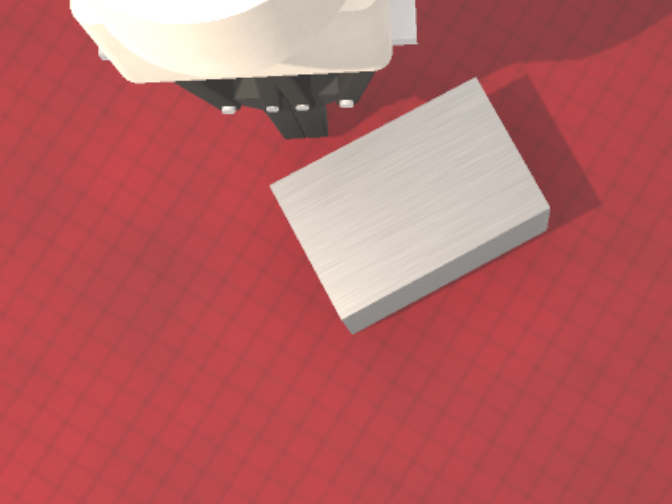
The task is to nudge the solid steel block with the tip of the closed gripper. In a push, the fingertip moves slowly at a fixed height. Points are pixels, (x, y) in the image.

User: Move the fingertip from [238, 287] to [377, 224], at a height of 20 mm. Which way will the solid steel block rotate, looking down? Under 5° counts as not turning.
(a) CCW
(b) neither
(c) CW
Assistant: b
